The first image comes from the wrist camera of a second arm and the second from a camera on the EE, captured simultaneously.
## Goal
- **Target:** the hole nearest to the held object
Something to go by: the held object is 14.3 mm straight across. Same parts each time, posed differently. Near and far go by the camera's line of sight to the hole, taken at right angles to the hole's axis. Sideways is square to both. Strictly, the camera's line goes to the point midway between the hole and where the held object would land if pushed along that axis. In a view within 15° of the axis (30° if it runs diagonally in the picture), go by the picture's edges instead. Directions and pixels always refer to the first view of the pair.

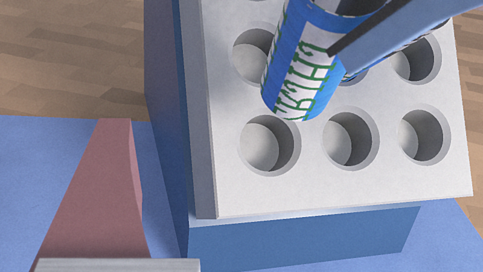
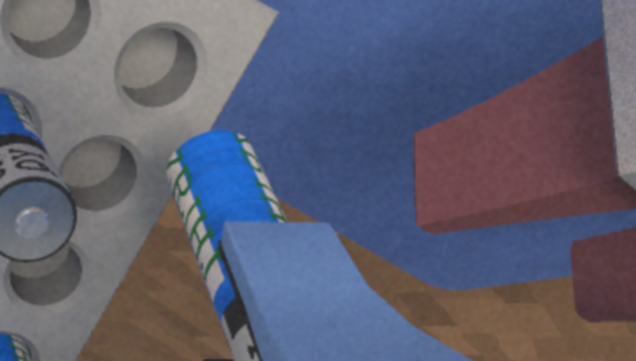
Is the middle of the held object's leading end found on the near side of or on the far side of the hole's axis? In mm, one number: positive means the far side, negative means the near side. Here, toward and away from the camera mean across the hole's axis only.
-0.1
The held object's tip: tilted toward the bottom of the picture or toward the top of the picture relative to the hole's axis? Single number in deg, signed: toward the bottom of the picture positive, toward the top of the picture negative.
18
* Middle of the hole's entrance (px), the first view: (269, 142)
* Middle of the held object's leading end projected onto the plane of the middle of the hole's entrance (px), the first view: (255, 117)
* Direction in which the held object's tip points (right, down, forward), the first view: [-0.12, 0.36, 0.92]

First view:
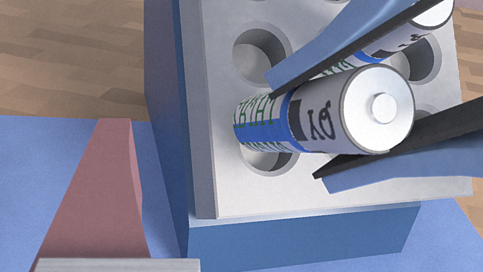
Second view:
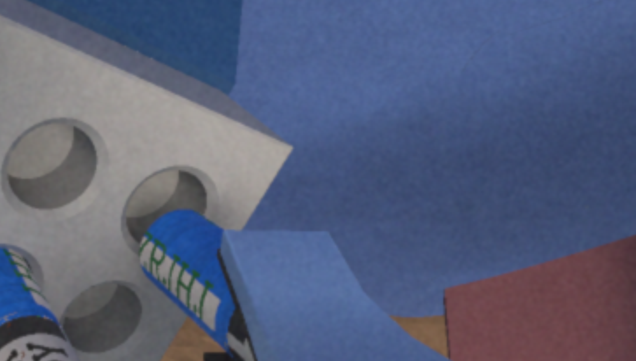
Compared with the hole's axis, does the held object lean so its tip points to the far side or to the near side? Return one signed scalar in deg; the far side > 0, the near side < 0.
0
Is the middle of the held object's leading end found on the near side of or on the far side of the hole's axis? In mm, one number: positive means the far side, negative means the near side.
-0.9
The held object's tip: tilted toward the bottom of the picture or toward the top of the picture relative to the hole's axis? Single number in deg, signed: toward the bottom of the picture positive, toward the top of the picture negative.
-9
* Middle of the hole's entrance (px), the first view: (269, 142)
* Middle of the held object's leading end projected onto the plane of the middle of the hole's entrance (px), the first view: (256, 125)
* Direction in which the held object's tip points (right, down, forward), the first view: [-0.34, -0.05, 0.94]

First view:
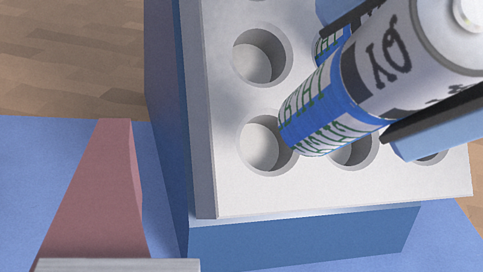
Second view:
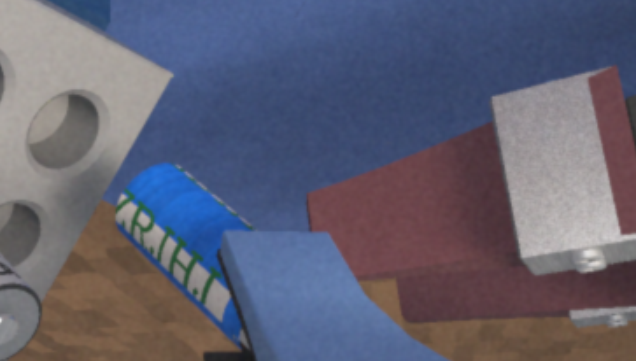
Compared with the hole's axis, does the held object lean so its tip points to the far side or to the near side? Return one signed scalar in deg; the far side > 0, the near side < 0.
2
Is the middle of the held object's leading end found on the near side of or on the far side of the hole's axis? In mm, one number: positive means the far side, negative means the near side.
-0.2
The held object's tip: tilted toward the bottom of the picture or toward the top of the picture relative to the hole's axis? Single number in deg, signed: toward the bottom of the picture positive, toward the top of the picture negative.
4
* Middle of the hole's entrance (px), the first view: (269, 142)
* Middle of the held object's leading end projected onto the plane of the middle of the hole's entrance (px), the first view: (268, 143)
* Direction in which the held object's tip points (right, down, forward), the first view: [-0.20, 0.14, 0.97]

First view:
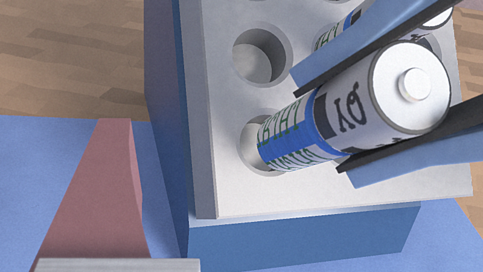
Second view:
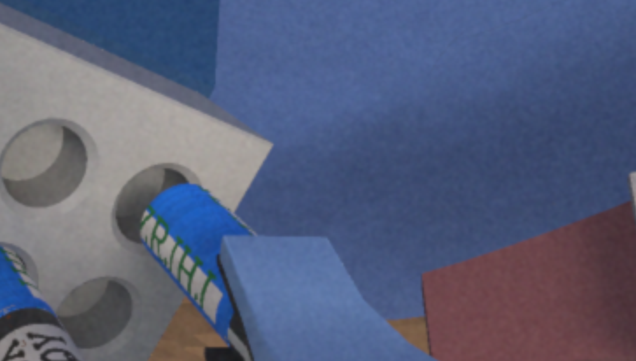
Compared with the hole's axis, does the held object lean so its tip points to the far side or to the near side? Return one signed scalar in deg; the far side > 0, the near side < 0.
-2
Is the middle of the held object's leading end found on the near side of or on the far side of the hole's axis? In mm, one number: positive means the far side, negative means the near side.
0.3
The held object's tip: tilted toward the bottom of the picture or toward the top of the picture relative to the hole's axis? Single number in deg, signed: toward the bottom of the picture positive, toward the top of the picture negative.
0
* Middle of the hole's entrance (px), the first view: (269, 142)
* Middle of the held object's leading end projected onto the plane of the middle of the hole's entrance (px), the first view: (272, 147)
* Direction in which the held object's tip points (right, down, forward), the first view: [-0.28, 0.10, 0.95]
